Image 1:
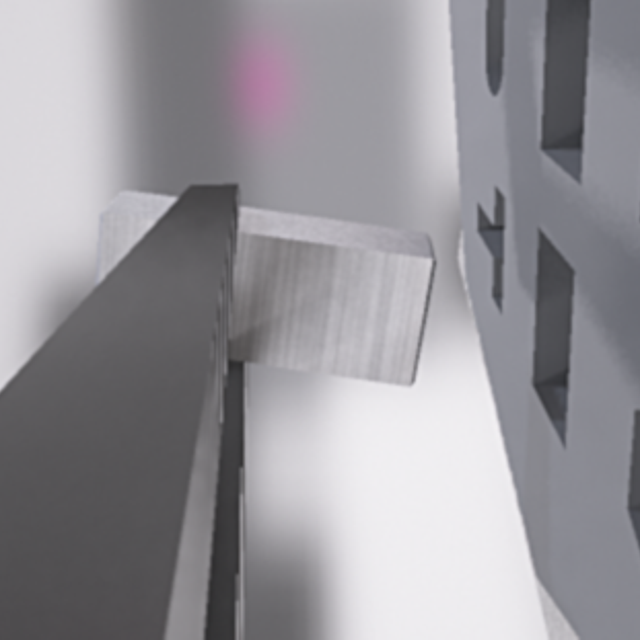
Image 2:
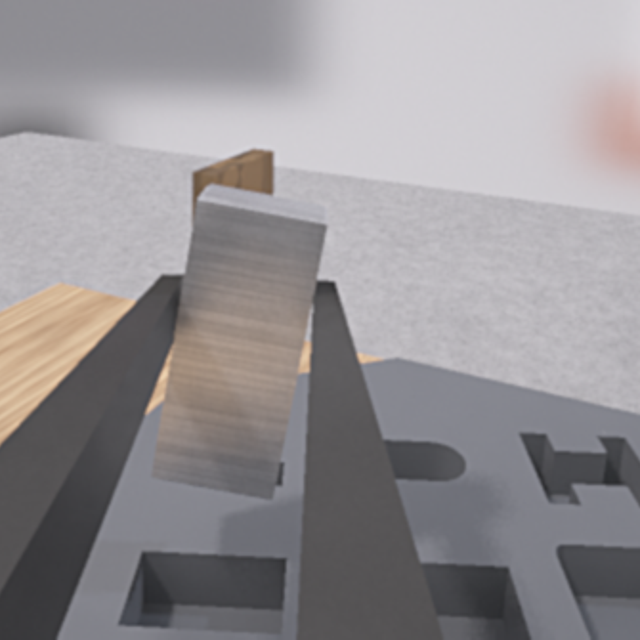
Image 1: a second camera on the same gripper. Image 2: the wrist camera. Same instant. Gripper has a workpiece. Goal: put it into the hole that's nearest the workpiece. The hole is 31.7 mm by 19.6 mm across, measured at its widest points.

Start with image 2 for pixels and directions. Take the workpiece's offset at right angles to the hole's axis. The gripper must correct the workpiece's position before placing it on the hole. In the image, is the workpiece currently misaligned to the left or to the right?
To the right
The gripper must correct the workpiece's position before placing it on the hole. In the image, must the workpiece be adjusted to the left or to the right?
To the left
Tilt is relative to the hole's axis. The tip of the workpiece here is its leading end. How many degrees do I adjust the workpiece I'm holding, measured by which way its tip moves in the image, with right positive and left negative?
9°
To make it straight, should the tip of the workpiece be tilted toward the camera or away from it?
The tip should be tilted 2° away from the camera.
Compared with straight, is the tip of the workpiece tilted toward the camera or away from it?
The tip is tilted 2° toward the camera.
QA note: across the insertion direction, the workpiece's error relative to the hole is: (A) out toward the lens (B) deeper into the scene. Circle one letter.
B
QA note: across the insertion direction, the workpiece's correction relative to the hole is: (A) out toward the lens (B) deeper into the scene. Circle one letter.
A
